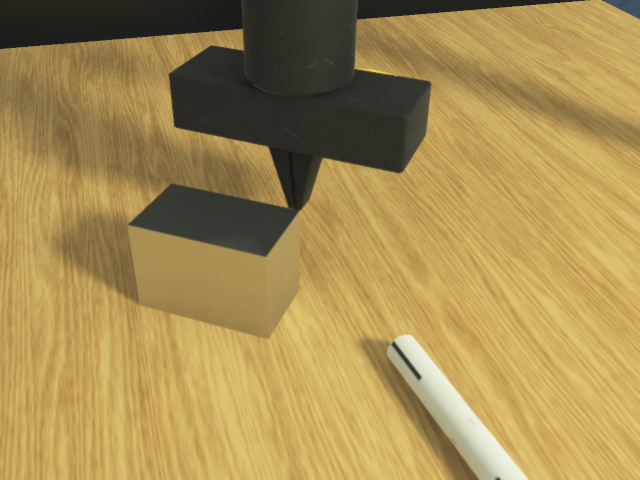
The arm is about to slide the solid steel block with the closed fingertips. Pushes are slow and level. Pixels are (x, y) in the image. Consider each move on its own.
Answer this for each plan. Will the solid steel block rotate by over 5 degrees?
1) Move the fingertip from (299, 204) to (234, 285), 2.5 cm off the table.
Yes.
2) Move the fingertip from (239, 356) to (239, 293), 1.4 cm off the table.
Yes.
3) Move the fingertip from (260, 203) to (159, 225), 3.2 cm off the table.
Yes.
